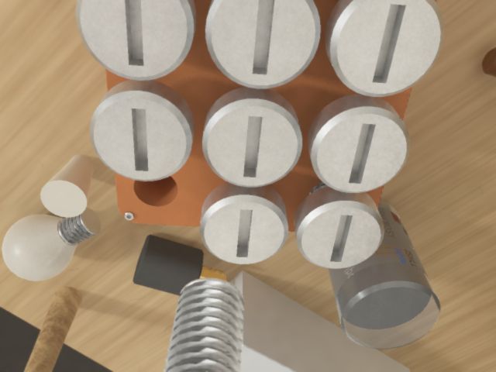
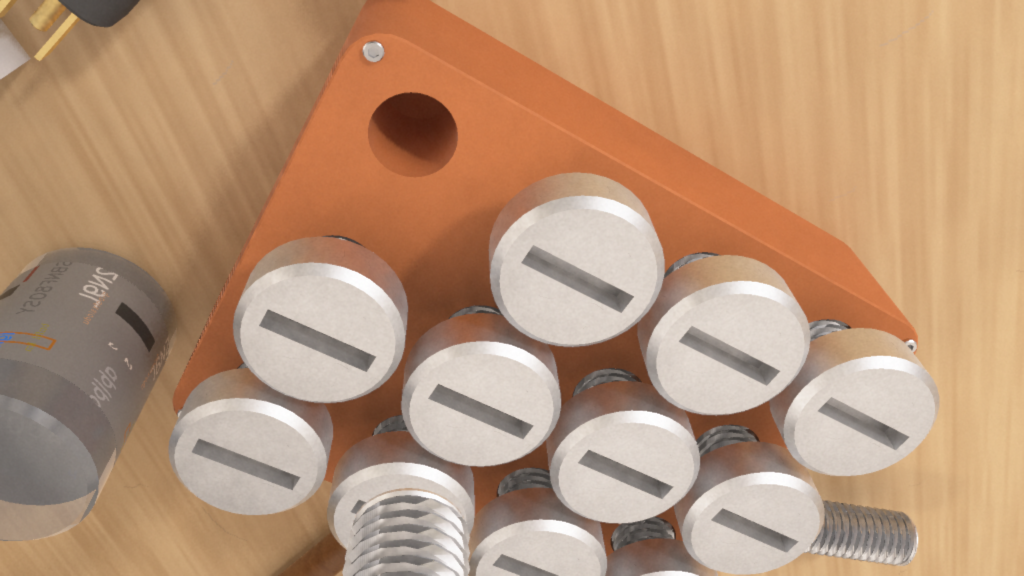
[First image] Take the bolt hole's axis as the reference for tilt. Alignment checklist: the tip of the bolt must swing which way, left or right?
left
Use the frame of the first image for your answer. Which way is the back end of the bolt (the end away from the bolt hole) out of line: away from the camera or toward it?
Away from the camera
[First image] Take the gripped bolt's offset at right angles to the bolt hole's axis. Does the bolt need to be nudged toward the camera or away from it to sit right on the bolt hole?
Away from it
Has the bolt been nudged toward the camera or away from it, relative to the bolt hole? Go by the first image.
Toward it
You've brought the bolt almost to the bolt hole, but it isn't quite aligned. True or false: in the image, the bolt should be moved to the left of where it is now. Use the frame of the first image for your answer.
True
